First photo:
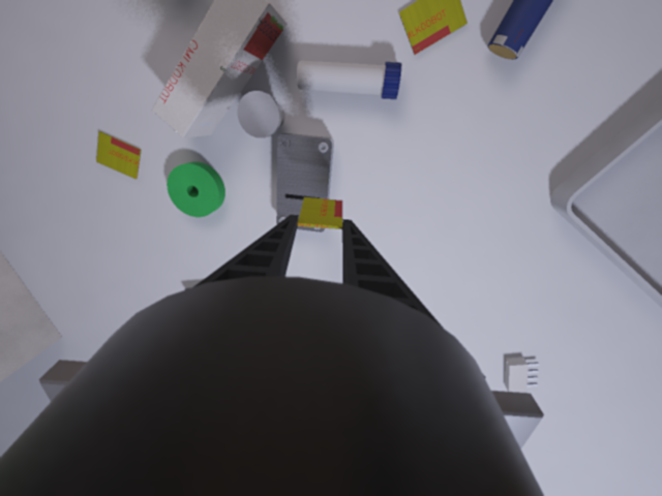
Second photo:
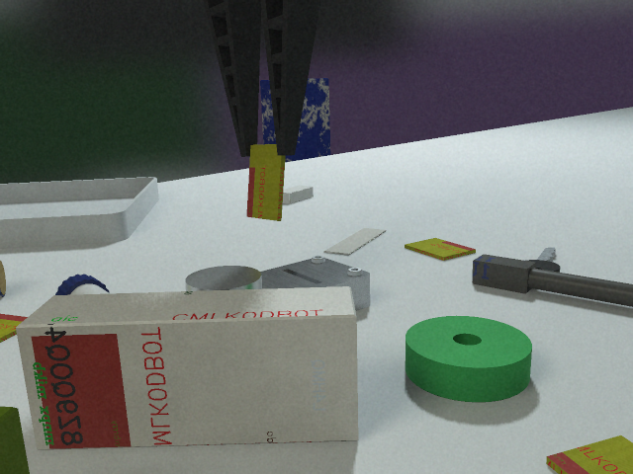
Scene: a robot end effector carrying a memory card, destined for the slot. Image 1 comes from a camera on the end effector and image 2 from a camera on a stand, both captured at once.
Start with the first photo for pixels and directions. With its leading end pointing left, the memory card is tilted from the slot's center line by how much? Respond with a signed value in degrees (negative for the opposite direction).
+4
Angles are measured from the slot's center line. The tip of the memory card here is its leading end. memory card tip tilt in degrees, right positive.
-4
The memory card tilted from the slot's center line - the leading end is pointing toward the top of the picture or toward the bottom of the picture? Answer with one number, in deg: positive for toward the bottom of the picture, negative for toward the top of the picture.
-11
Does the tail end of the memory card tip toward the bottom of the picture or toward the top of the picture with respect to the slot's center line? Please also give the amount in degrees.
down, 11 degrees
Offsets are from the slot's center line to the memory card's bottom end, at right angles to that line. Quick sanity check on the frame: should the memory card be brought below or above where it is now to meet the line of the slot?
Below
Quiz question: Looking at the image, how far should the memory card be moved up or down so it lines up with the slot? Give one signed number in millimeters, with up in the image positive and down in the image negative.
-4.9 mm
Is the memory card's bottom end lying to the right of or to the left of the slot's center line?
right
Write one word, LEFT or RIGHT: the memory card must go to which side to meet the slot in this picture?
LEFT
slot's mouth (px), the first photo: (302, 197)
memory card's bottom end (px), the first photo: (323, 200)
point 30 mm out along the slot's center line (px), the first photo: (293, 209)
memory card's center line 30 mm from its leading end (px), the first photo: (320, 224)
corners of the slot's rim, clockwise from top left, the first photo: (285, 193), (320, 197), (319, 202), (285, 198)
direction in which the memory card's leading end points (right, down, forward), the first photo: [0.04, -0.57, 0.82]
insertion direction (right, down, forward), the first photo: [0.11, -0.40, 0.91]
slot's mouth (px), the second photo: (301, 276)
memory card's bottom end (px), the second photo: (263, 218)
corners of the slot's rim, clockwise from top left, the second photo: (281, 270), (287, 268), (322, 282), (316, 284)
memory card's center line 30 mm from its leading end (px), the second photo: (267, 149)
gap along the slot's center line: 23.3 mm
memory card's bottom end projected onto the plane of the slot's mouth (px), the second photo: (266, 270)
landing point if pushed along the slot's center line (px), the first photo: (327, 191)
